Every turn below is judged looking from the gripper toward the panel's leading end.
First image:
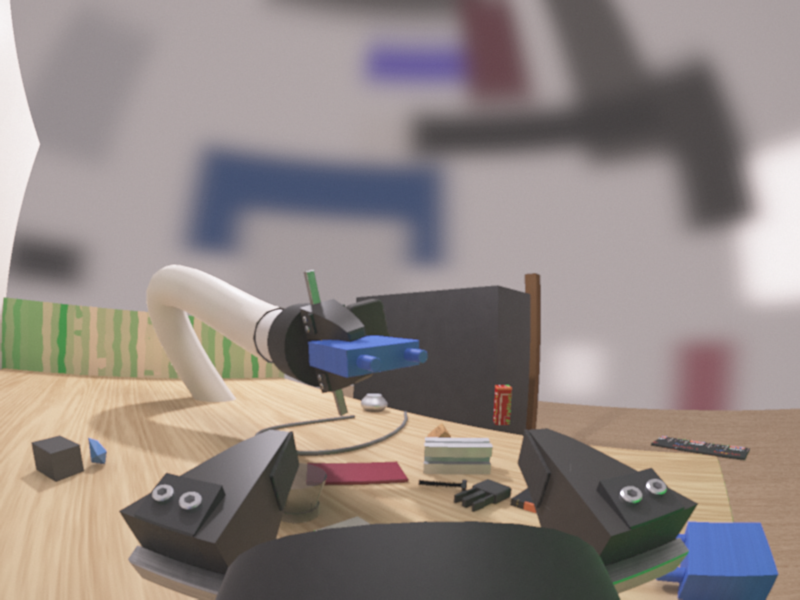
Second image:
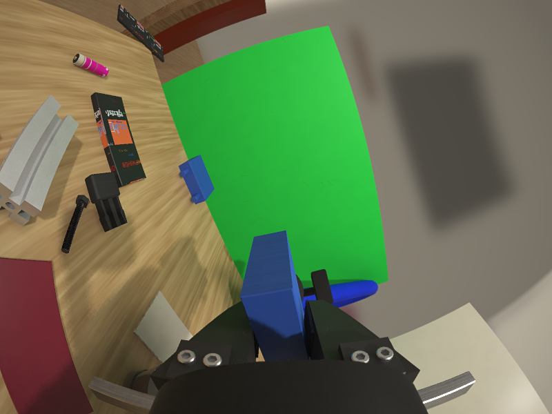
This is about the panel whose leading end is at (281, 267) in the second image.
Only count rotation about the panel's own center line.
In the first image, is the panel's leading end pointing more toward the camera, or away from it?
Toward
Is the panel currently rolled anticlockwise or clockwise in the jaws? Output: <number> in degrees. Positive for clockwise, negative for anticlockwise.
-12
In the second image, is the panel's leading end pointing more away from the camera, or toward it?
Away
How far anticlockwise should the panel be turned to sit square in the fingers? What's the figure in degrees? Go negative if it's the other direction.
-12
